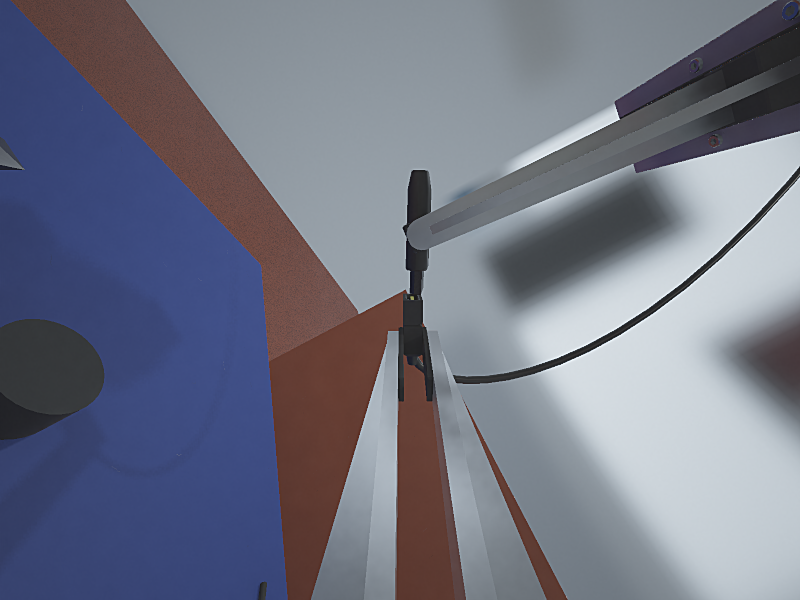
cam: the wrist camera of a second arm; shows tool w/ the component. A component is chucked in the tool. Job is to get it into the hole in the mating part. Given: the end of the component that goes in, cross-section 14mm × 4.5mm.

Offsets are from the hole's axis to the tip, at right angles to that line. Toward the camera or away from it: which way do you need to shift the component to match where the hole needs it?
Away

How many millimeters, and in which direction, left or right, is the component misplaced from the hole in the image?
1.7 mm, right

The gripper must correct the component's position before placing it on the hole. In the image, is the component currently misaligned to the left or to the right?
To the right

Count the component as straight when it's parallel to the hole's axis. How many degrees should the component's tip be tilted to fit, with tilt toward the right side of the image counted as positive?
2°

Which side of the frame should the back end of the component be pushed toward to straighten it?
Left
